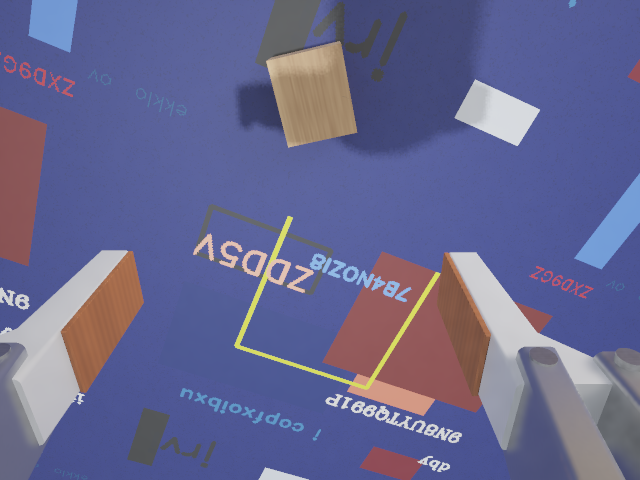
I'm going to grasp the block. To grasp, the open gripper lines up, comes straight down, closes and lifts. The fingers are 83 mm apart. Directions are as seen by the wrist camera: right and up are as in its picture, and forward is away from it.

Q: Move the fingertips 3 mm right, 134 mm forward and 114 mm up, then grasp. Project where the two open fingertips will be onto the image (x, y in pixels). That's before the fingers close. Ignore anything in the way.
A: (238, 60) and (381, 60)

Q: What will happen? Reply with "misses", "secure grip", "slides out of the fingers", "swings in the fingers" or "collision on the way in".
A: secure grip

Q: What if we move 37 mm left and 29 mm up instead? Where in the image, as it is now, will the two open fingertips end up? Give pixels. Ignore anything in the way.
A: (6, 174) and (306, 175)

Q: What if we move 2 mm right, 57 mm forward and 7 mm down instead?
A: (200, 282) and (405, 283)

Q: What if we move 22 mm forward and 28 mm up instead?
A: (166, 184) and (421, 185)
